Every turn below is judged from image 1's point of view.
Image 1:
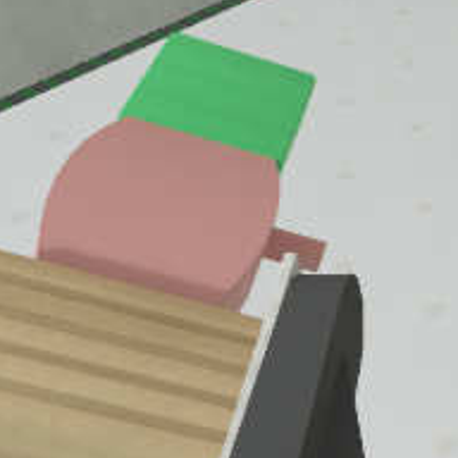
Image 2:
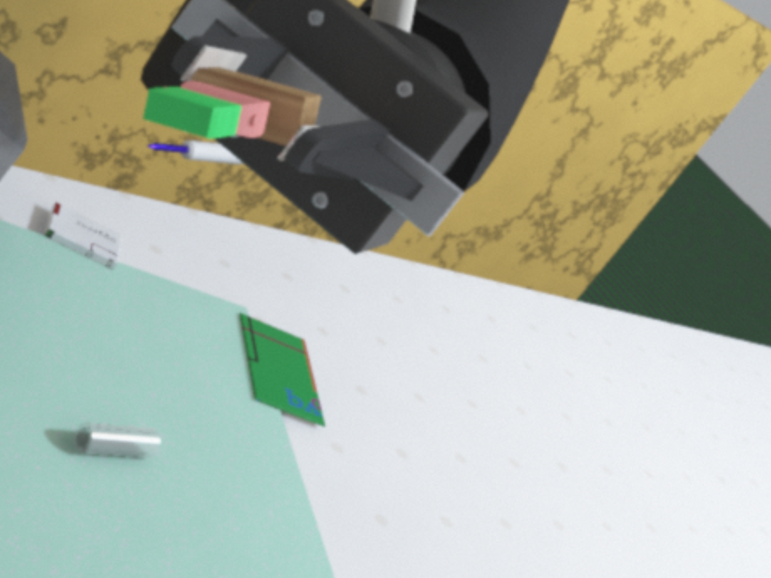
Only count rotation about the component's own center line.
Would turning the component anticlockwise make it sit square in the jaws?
Yes
